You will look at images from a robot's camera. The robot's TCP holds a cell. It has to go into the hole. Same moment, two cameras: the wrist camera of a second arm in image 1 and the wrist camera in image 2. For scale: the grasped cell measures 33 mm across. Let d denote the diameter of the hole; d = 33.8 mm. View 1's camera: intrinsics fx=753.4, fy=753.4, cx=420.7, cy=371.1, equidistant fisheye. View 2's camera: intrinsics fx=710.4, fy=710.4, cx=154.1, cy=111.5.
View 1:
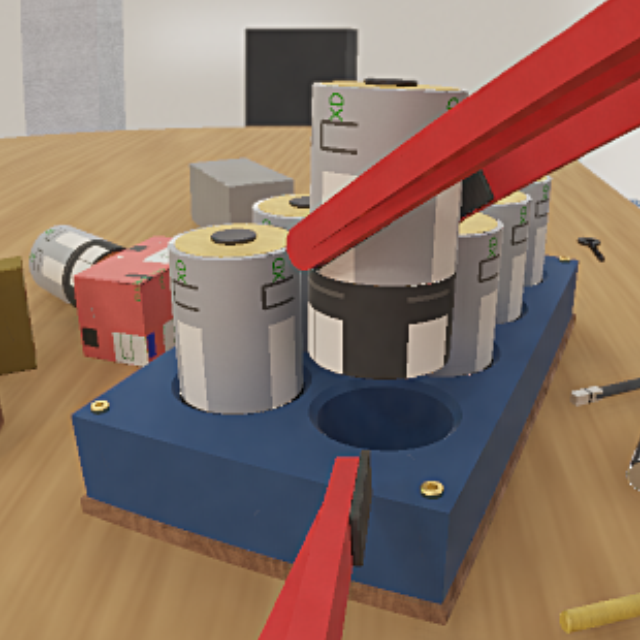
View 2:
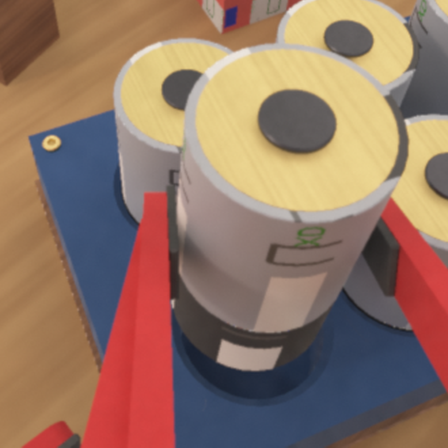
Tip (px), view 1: (379, 351)
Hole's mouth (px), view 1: (385, 410)
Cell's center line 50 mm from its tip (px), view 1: (388, 135)
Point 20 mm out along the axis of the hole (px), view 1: (387, 335)
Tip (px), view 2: (247, 293)
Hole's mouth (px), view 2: (252, 321)
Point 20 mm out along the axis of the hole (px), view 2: (260, 287)
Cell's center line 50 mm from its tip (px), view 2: (284, 164)
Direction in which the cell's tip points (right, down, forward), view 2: [-0.01, 0.61, 0.79]
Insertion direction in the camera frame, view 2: [0.02, 0.60, 0.80]
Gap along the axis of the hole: 16.6 mm
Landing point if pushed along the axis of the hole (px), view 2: (241, 322)
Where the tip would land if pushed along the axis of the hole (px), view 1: (378, 414)

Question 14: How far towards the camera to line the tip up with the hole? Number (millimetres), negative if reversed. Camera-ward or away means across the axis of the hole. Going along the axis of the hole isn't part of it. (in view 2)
-0.8

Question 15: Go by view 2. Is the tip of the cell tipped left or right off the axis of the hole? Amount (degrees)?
Left, 1 deg

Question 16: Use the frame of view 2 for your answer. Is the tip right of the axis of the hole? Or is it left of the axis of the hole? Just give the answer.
Left

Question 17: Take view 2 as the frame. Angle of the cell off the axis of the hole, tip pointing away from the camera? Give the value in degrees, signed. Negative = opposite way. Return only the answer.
-1

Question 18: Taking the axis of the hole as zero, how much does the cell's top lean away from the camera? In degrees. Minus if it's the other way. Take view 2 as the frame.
1

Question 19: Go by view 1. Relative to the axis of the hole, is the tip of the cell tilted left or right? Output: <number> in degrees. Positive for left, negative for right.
1
